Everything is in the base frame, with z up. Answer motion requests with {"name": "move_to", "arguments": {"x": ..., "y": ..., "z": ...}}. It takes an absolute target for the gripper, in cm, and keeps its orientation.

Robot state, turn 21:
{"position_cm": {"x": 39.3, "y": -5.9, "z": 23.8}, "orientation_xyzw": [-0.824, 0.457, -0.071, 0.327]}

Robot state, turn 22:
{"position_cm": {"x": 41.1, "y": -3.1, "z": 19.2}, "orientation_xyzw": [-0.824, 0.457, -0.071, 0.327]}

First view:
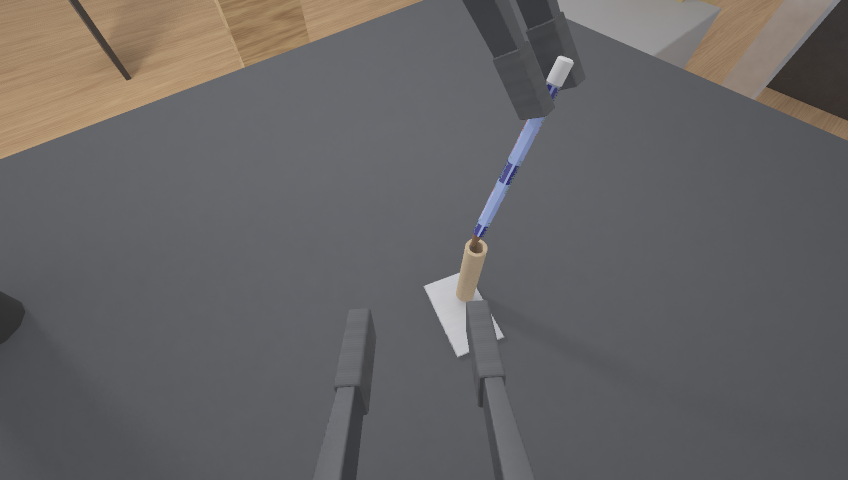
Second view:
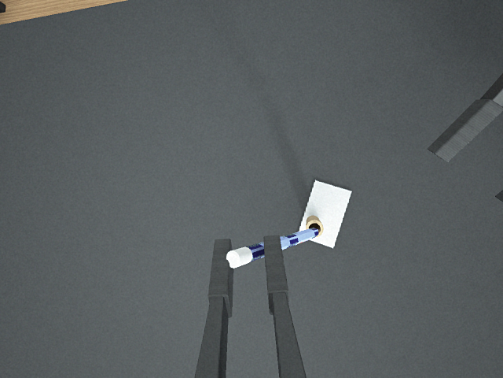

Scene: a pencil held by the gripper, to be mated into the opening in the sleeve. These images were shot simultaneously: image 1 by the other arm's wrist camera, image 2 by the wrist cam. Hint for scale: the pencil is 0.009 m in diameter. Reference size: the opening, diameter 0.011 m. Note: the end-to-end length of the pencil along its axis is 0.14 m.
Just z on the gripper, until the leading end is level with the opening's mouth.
{"name": "move_to", "arguments": {"x": 41.1, "y": -3.1, "z": 19.2}}
